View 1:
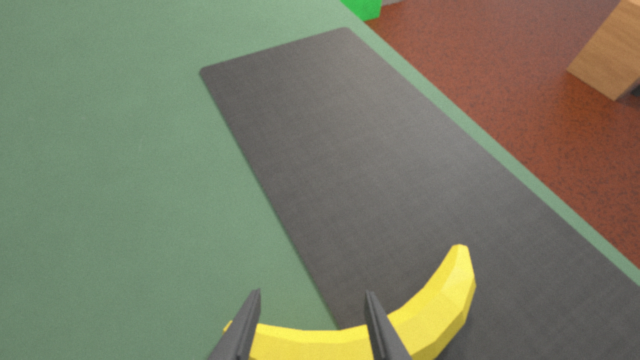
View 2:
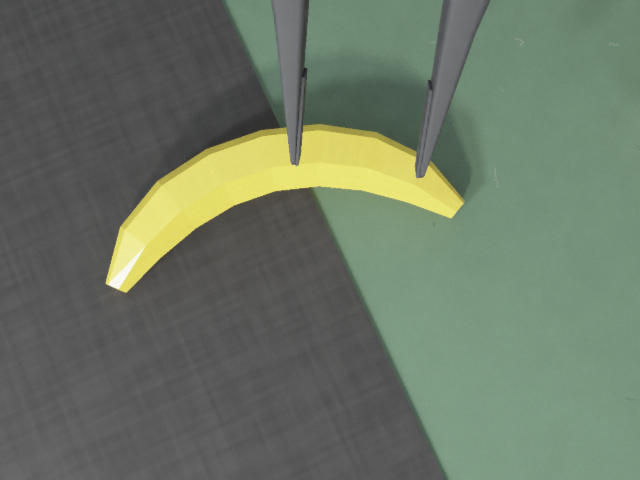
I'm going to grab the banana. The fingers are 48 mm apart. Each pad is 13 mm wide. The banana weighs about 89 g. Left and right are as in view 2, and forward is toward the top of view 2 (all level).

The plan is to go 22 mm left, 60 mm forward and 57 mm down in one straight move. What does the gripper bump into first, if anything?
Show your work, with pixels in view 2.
Path of the gripper's tip: (357, 166) to (306, 82)
Height above the table: 70 mm to 13 mm
Nothing is in the way.
Answer: Nothing
